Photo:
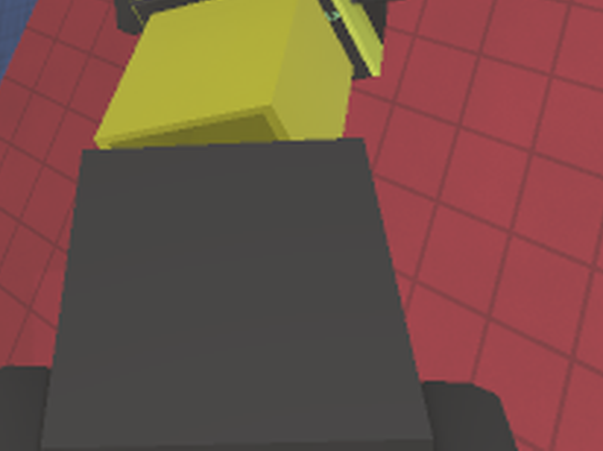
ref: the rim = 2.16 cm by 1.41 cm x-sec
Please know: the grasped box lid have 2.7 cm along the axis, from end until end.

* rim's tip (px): (208, 173)
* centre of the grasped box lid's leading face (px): (227, 216)
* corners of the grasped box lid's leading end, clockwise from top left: (82, 147), (363, 134), (365, 281), (103, 291)
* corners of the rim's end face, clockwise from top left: (93, 139), (271, 104), (330, 210), (153, 234)
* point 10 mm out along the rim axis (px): (183, 255)

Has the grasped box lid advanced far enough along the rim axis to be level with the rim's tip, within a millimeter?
no
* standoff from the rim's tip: 8.1 mm
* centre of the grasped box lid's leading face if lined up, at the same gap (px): (188, 238)
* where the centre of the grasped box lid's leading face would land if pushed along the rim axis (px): (245, 151)

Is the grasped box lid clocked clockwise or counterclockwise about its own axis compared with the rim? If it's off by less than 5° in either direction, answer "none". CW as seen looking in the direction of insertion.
clockwise

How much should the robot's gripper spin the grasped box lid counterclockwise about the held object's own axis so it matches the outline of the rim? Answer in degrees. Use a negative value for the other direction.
23

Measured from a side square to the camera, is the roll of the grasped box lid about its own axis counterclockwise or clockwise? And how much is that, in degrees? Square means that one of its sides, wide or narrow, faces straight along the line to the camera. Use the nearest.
counterclockwise, 2°

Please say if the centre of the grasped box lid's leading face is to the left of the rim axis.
no

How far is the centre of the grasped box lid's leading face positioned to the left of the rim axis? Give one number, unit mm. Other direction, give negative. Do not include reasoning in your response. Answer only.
-2.9

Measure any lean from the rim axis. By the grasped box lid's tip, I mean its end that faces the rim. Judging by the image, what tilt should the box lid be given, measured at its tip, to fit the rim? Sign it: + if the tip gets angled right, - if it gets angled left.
14°

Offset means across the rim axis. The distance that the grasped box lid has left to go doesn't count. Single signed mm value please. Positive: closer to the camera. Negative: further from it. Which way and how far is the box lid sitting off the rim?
4.9

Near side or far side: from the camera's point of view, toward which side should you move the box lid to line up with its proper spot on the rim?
Far side

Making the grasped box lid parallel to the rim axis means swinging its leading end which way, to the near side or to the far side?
near side
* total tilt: 15°
